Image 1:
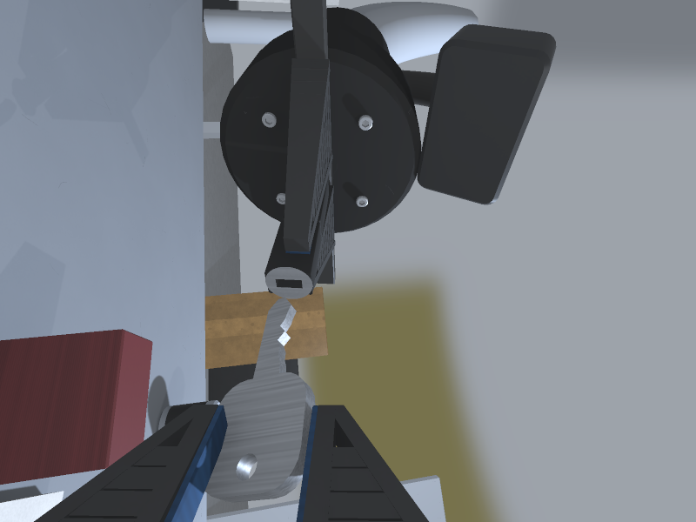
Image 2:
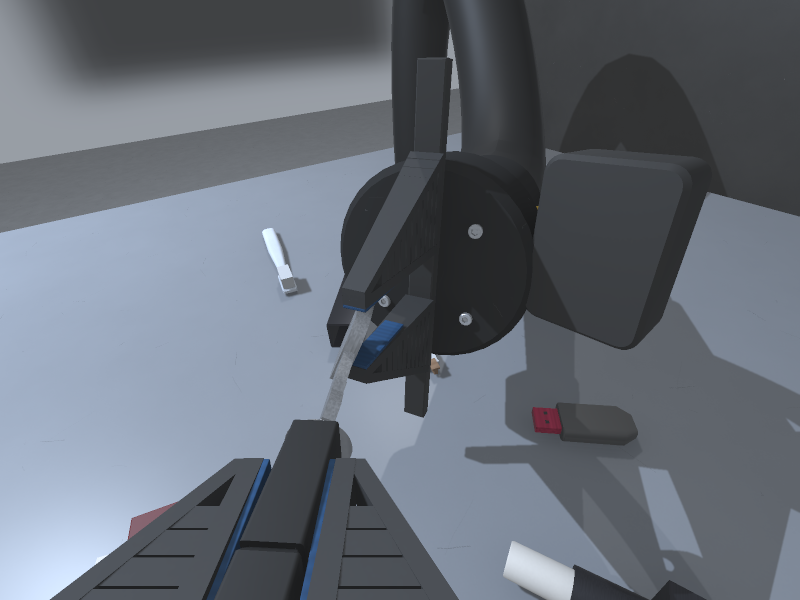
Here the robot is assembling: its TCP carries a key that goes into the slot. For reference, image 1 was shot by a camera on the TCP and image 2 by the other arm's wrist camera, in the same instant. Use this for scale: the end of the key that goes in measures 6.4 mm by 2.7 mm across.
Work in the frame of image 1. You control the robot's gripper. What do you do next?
Tilt the key's back end 2° left, pivoting on its leading end. Twist it 23° clockwise, as seen from its back end. Then guide it straight in.
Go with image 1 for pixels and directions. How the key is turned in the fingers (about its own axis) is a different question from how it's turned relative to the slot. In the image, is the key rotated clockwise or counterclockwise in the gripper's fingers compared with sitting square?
counterclockwise
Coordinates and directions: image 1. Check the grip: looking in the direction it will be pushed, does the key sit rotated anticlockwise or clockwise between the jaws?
It sits rotated anticlockwise between the jaws.
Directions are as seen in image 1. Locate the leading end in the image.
[284, 301]
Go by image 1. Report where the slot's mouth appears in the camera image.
[289, 283]
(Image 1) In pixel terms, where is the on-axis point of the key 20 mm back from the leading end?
[270, 376]
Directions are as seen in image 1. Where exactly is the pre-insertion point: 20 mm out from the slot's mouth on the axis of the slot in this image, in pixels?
[273, 350]
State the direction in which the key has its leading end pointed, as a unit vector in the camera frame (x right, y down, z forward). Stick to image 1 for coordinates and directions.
[0.01, -0.69, 0.72]
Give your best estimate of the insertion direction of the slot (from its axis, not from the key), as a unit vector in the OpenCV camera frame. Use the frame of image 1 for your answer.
[0.05, -0.69, 0.72]
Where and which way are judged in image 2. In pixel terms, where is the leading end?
[326, 422]
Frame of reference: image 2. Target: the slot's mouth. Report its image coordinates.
[318, 446]
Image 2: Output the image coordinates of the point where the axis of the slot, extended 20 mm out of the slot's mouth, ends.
[340, 380]
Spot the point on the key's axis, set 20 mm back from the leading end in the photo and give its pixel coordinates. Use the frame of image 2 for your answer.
[345, 362]
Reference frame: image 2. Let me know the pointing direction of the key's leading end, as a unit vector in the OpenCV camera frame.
[-0.05, 0.44, -0.89]
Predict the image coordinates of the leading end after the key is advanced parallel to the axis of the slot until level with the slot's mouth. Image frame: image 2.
[319, 446]
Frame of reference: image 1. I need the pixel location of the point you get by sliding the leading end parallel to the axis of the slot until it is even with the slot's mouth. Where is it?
[288, 283]
